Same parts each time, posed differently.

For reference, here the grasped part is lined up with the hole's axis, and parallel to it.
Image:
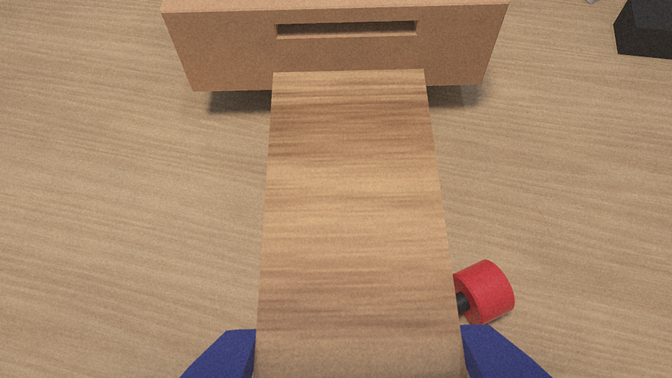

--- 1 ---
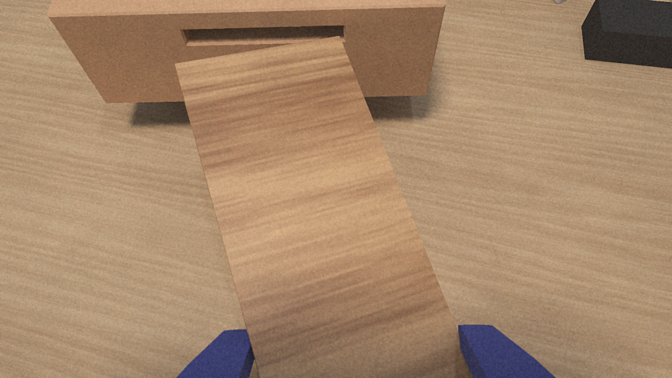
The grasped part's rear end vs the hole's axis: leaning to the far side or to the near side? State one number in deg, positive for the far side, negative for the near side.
+8
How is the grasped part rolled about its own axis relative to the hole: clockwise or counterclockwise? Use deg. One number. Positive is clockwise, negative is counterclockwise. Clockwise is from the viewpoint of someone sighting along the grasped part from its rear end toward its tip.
+10
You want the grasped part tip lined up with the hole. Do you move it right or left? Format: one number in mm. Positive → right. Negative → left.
+0.5
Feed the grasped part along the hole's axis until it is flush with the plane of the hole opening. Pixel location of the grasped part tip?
(262, 28)
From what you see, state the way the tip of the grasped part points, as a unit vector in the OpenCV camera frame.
[-0.32, -0.90, 0.29]

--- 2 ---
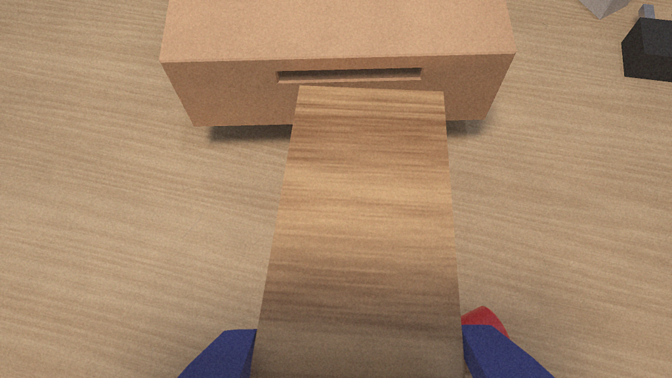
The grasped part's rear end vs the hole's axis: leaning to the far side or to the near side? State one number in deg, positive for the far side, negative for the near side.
-11
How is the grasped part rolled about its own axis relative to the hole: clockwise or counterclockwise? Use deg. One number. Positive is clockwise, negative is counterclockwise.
0
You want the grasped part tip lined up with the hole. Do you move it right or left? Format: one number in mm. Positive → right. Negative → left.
-5.5
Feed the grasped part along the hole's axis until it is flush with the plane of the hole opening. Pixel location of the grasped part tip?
(369, 79)
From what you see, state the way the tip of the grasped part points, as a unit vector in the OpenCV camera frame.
[0.08, -0.81, 0.58]
